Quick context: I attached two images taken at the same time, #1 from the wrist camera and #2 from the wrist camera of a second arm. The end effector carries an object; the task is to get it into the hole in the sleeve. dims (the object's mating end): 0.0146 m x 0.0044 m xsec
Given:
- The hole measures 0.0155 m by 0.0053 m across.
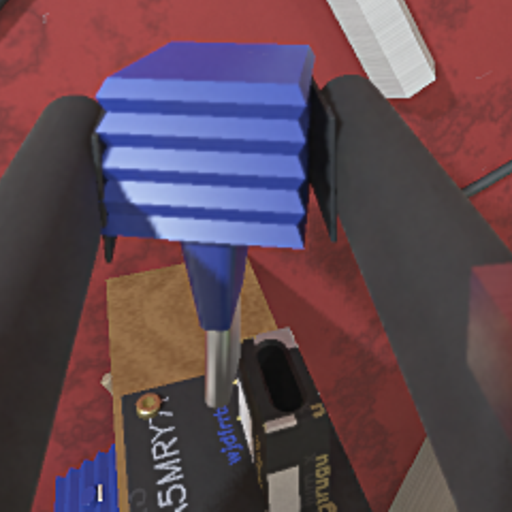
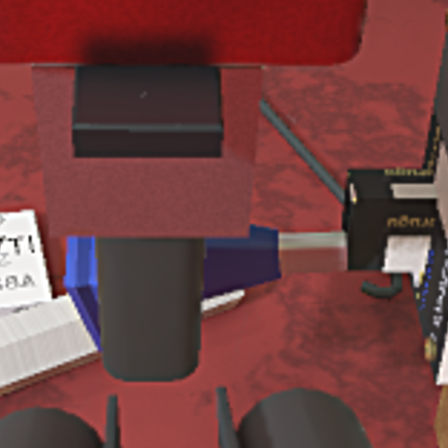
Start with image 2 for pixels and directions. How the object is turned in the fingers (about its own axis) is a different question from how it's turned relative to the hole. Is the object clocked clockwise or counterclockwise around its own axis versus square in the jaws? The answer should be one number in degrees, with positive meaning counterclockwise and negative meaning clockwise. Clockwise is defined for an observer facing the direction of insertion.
-12
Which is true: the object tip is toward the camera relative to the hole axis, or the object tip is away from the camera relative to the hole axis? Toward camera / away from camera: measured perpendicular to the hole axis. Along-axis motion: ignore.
Toward
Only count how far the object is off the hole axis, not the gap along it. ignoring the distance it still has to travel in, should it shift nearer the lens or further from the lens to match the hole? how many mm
further from the lens, 7.6 mm
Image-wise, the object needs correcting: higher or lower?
Higher
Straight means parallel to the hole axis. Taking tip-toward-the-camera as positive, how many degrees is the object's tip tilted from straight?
8 degrees
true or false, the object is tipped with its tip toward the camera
true
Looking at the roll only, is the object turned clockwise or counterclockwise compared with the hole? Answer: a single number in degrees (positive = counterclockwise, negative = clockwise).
-23
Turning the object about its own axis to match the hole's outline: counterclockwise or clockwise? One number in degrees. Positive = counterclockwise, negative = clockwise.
+23
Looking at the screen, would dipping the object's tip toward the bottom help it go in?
Yes
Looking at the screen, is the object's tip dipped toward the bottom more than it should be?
No
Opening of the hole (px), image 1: (278, 372)
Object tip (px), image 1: (222, 379)
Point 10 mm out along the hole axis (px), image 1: (276, 326)
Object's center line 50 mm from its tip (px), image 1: (223, 106)
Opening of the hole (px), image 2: (345, 220)
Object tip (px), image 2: (346, 251)
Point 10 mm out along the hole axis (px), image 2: (302, 220)
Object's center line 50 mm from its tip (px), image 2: (121, 260)
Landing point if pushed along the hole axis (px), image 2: (351, 251)
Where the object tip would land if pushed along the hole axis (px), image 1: (223, 385)
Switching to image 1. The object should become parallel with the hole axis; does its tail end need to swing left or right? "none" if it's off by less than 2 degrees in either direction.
Left
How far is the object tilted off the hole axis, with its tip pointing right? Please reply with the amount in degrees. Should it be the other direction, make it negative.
-3
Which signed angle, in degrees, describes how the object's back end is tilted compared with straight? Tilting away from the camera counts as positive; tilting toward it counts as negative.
+8°
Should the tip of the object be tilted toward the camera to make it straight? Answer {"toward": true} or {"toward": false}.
{"toward": false}
